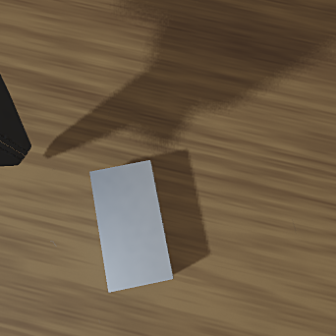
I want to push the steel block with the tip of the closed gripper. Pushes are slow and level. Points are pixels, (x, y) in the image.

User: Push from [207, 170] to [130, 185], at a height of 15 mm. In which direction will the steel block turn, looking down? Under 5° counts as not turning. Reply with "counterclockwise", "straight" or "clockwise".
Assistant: counterclockwise
